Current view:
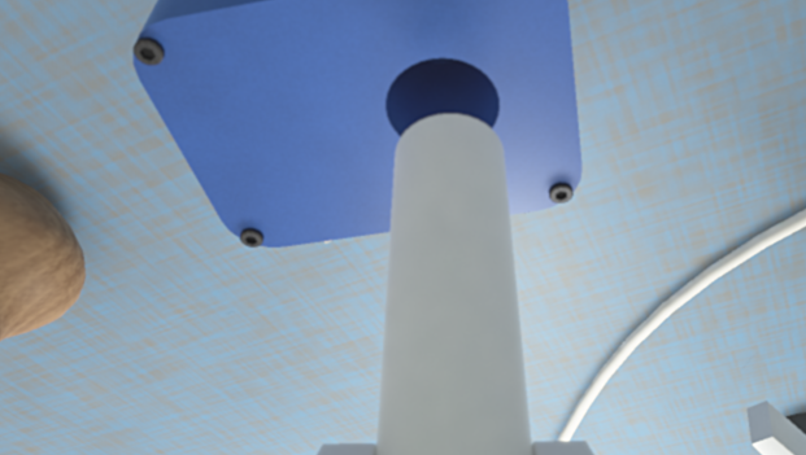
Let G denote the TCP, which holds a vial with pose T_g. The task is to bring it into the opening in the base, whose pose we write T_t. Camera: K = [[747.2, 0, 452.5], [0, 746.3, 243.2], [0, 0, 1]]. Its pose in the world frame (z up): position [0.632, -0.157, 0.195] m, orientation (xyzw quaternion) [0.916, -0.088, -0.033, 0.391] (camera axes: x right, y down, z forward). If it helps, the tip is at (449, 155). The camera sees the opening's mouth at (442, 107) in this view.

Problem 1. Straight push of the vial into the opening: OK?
No. Move the vial 1 mm to the left and 3 mm away from the viewer. Then slide it straight in.
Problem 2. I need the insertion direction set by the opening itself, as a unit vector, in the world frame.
[0.00, 0.00, -1.00]
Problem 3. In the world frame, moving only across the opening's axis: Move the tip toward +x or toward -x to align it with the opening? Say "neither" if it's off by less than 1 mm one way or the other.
-x
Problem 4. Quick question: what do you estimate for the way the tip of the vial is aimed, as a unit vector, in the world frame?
[0.00, 0.00, -1.00]
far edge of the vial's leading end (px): (449, 191)
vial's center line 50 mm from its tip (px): (453, 376)
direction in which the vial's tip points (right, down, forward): [-0.01, -0.72, 0.69]
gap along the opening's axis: 20 mm
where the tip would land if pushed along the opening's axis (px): (449, 94)
